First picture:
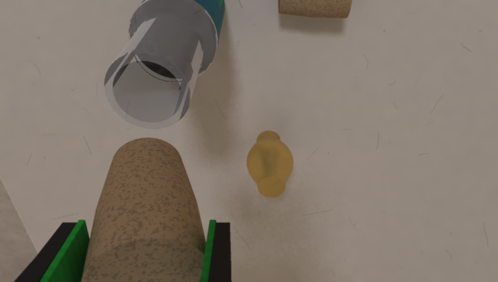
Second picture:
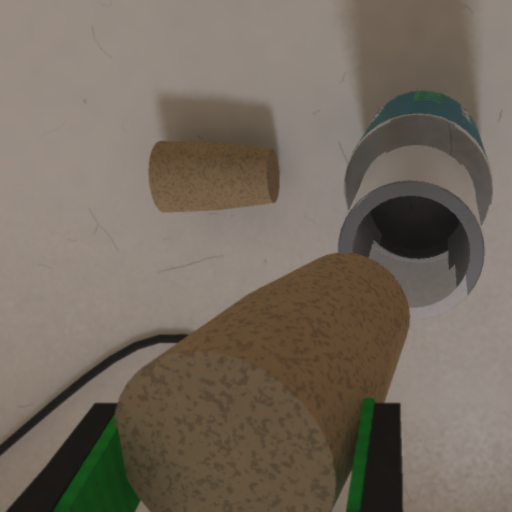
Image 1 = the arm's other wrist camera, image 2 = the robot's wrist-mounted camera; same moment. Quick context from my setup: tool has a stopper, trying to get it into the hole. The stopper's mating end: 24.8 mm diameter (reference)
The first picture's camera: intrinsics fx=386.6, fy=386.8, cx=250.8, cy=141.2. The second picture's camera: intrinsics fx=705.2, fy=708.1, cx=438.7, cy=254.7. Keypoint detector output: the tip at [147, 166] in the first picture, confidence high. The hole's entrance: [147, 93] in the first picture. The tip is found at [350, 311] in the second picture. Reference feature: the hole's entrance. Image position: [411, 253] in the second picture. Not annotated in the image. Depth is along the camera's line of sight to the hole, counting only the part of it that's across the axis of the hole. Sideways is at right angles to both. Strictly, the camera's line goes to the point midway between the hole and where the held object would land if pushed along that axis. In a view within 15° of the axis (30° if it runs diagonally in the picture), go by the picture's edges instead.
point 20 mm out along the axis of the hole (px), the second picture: [407, 287]
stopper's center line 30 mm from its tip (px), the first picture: [148, 243]
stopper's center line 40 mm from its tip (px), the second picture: [225, 455]
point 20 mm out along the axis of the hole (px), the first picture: [134, 121]
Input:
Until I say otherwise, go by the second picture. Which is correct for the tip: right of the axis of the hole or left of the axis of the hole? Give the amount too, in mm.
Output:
left, 8.9 mm
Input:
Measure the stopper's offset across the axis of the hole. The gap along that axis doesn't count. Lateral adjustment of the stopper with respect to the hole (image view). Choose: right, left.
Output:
Right
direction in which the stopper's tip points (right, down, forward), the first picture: [-0.23, -0.54, 0.81]
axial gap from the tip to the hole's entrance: 39.7 mm
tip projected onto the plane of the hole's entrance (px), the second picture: [372, 237]
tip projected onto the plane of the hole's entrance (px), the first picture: [171, 101]
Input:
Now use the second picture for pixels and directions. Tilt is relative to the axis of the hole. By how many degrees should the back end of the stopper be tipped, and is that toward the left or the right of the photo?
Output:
12.7°, toward the right.
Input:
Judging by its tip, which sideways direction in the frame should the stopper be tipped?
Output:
Left
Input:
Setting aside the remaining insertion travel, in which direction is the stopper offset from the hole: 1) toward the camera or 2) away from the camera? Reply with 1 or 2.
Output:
1
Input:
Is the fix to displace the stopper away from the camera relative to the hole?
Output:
Yes
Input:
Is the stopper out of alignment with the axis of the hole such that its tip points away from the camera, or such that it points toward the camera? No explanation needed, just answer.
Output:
toward
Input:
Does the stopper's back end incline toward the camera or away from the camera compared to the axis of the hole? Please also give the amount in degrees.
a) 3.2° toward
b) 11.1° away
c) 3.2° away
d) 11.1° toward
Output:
c
